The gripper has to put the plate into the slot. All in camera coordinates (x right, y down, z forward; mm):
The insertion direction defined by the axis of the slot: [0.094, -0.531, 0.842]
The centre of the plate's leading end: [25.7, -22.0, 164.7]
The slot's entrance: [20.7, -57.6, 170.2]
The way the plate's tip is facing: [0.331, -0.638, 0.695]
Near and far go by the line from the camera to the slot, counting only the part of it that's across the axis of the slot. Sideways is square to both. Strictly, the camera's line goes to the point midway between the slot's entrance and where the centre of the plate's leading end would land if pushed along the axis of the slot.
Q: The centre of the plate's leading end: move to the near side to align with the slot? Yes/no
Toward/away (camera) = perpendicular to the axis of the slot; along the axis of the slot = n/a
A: yes

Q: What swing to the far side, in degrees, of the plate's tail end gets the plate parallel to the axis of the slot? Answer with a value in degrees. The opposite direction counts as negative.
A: -8

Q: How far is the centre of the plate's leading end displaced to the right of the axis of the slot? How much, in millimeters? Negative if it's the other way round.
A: +3

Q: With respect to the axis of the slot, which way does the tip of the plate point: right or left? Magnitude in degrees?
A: 15° right
